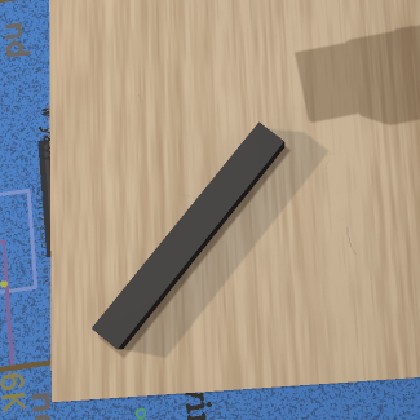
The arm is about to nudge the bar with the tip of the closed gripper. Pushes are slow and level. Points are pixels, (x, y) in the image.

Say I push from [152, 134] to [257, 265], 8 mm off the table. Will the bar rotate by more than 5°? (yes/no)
yes
